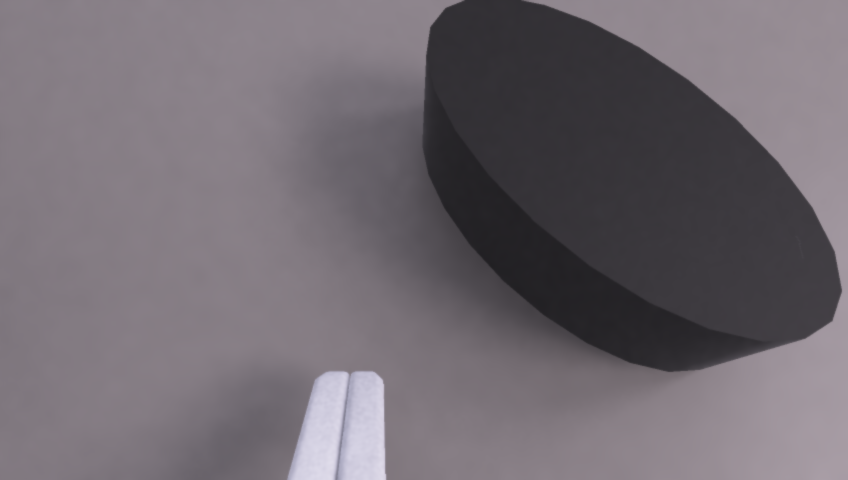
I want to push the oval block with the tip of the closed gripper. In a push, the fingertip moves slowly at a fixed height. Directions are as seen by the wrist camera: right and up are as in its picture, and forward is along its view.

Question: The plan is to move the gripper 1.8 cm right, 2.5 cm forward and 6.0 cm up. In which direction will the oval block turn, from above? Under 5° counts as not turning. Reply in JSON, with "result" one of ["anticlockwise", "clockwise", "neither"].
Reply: {"result": "clockwise"}
